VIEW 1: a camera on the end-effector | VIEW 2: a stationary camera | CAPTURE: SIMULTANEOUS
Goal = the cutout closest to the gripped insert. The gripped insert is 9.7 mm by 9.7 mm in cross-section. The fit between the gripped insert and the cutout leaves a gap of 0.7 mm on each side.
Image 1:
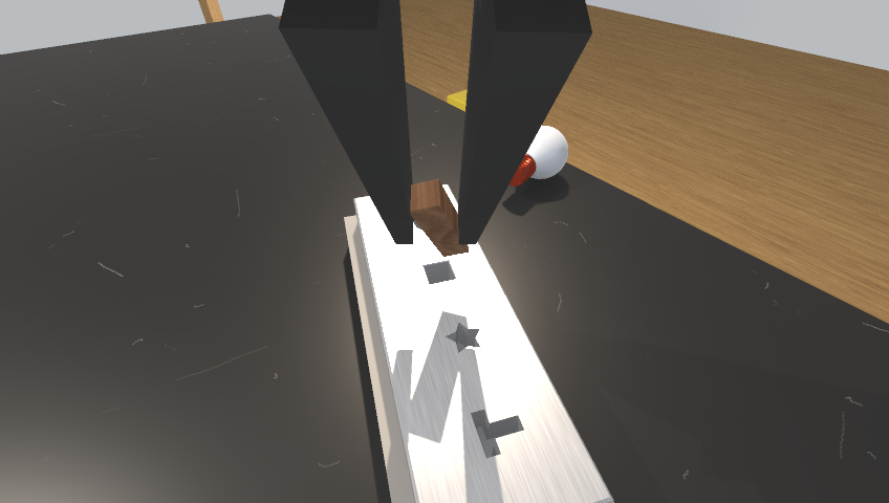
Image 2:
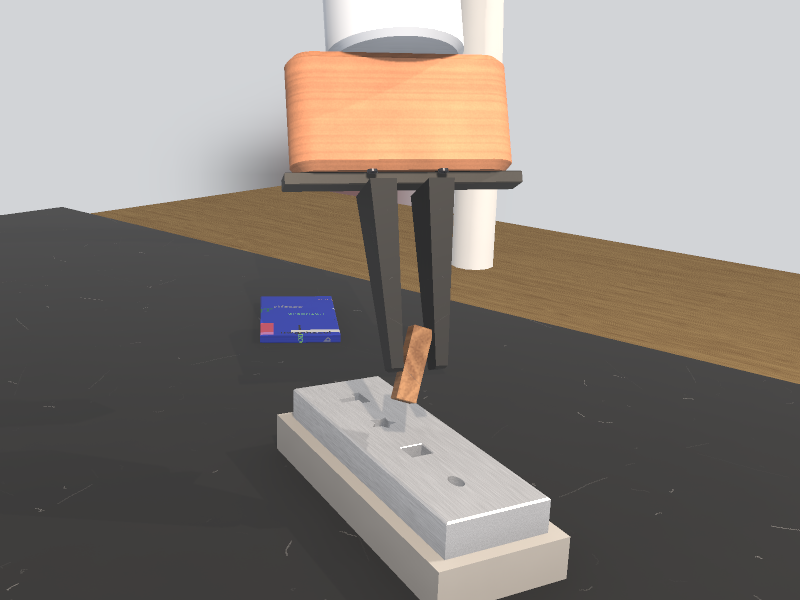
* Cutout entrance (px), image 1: (439, 271)
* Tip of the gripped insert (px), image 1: (455, 243)
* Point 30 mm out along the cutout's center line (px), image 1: (439, 215)
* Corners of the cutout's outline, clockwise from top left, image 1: (423, 265), (448, 260), (455, 278), (429, 283)
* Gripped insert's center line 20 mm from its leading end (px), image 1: (439, 218)
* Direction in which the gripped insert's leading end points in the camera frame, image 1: [0.29, 0.39, 0.88]
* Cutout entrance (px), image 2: (417, 450)
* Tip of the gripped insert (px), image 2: (403, 401)
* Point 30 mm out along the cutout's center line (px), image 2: (419, 389)
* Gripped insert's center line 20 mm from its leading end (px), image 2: (413, 359)
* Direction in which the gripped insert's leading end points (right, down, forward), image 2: [-0.24, 0.95, -0.19]
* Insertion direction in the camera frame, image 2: [-0.04, 0.96, 0.27]
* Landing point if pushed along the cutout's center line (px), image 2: (401, 445)
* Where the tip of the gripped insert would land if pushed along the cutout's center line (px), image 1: (453, 283)
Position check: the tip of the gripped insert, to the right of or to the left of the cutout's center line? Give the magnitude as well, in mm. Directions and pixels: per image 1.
6.1 mm right
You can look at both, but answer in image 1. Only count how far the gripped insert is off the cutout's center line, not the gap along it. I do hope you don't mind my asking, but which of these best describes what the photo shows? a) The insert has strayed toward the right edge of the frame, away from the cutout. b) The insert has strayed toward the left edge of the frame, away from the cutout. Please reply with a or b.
a
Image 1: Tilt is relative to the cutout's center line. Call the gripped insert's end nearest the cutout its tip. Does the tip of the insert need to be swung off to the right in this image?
No.
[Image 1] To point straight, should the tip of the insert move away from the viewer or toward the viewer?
toward
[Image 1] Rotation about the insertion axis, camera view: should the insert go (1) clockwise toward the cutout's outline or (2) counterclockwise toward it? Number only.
2
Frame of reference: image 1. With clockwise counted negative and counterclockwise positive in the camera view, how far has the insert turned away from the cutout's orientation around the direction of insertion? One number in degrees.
-15°
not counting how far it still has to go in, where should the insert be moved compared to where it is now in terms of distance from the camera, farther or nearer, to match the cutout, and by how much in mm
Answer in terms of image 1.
farther, 6.5 mm
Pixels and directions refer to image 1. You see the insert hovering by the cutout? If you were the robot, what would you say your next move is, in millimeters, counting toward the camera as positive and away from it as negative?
-6.5 mm
